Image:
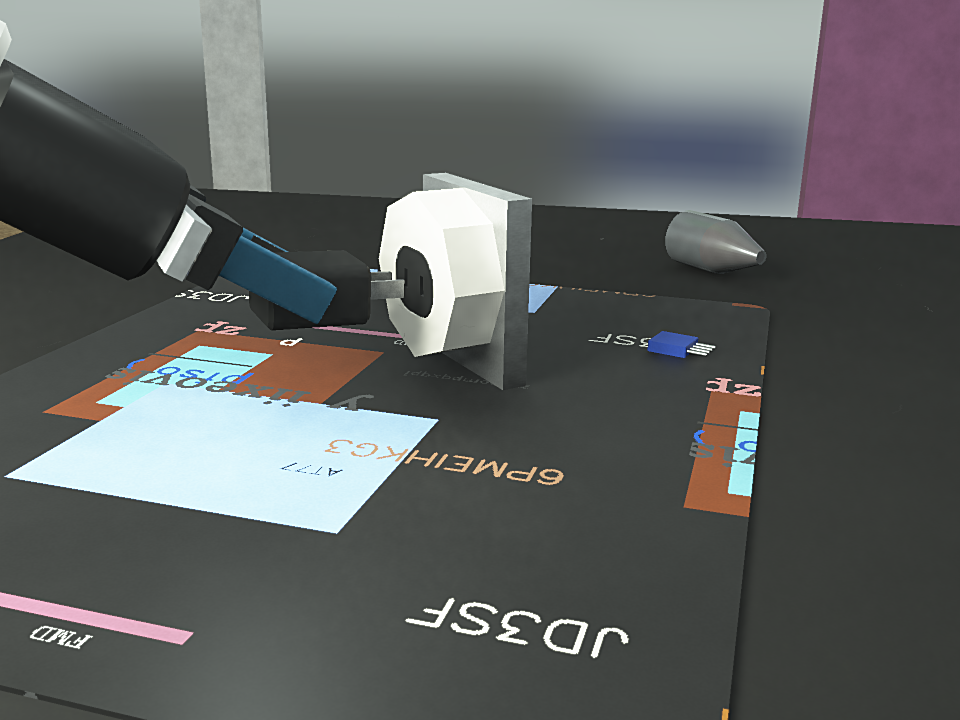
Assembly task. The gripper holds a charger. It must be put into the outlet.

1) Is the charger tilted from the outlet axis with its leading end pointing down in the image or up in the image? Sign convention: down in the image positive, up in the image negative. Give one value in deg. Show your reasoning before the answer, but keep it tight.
Leading end at (397, 284)
20 mm back along its center line: (344, 286)
If it were straight, that would be at (345, 290)
The difference has a component of 4.2 px up in the image
At about 2.87 px/mm, that's 4.2 / 2.87 = 1.5 mm
Its back end leans asin(1.5 / 20) = 4° that way, so its leading end points down in the image
Answer: 4
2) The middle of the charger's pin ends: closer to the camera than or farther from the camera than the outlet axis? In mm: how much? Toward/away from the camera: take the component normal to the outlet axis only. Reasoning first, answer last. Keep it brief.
Leading end at (397, 284), outlet at (413, 281)
Gap along the axis ≈ 6.6 mm
Pushed straight in, it lands at (414, 282)
Its miss has a component of 0.3 px closer to the camera
Scale that way ≈ 1.19 px/mm
Offset = 0.3 / 1.19 = 0.3 mm
Answer: 0.3 mm closer
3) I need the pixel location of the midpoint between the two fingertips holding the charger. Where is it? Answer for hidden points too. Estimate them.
(304, 287)
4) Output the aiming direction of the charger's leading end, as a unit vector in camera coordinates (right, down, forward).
[0.90, -0.08, 0.44]
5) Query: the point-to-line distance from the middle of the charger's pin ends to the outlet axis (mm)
0.3
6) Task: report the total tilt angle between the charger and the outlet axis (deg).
5
